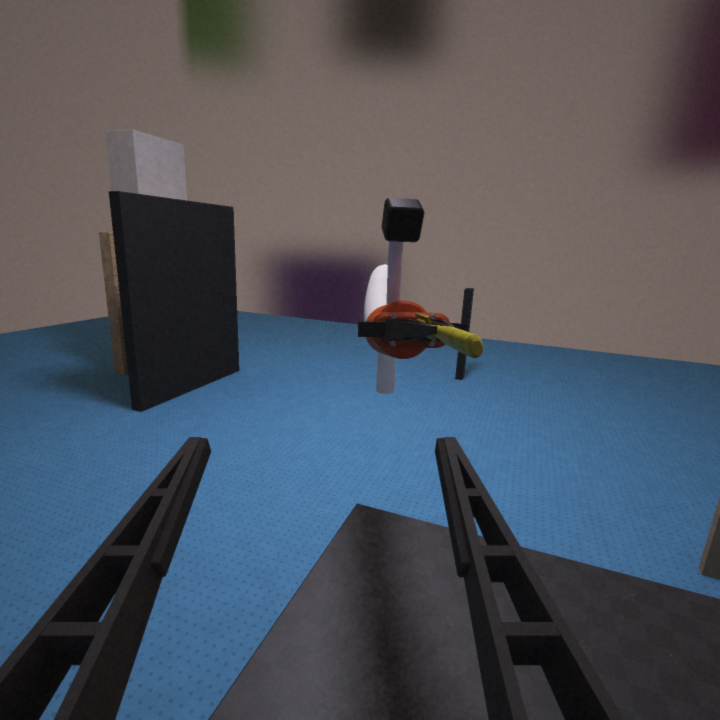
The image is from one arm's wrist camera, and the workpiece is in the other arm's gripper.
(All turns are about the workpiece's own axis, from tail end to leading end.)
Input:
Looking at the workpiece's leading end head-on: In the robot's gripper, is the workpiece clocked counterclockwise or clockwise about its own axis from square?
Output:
counterclockwise
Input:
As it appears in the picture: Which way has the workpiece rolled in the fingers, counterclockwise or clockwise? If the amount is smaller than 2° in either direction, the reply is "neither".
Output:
counterclockwise
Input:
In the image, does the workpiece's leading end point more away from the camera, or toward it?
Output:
toward
